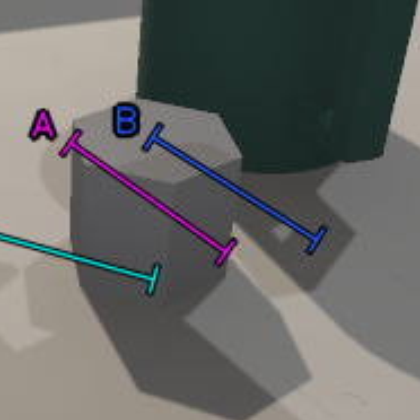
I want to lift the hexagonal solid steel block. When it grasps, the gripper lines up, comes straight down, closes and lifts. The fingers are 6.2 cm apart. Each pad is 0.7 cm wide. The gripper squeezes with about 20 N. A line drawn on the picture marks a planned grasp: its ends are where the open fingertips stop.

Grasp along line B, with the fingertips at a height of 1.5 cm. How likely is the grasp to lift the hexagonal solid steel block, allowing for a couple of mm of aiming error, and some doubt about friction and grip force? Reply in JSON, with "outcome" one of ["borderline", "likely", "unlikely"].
{"outcome": "unlikely"}
